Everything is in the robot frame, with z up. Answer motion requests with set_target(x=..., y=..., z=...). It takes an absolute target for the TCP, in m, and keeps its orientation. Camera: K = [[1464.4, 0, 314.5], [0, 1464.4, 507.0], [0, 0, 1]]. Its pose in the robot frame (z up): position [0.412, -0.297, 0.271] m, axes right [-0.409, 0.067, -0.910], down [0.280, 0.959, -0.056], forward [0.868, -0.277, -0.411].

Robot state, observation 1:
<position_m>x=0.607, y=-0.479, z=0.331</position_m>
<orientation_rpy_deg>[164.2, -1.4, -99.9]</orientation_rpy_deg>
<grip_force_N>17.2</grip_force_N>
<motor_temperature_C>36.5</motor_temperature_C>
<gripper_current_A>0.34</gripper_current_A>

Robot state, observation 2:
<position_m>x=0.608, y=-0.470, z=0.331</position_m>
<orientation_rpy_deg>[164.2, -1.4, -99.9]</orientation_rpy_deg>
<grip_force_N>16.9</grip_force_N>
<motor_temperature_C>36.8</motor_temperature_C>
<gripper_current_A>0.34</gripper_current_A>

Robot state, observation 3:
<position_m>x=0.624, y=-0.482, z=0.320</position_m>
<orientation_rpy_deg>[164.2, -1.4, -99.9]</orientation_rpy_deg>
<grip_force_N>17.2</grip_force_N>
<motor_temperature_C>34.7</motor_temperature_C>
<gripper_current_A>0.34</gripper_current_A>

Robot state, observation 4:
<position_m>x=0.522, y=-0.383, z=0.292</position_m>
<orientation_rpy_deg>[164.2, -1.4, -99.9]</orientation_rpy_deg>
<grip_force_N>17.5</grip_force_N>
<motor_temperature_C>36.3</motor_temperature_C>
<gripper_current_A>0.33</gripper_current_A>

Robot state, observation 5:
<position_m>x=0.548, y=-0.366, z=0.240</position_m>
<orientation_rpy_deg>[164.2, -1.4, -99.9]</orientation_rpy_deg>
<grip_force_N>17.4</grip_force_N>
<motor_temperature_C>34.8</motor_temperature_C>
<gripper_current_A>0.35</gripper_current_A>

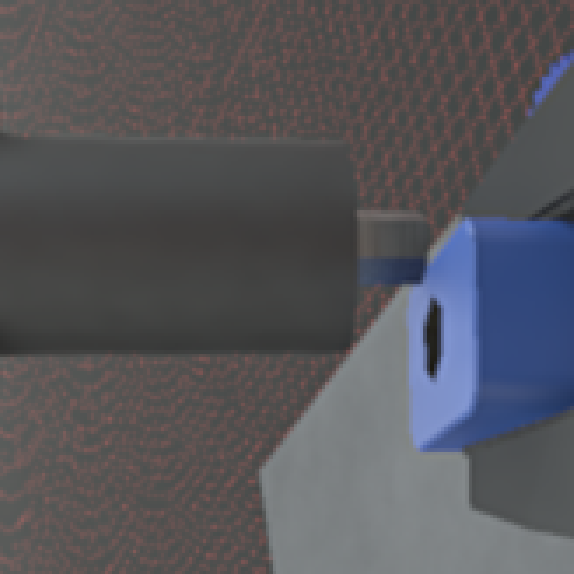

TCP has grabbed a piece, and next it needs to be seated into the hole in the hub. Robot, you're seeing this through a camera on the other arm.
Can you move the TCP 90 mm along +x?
set_target(x=0.638, y=-0.366, z=0.240)
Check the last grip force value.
17.4 N
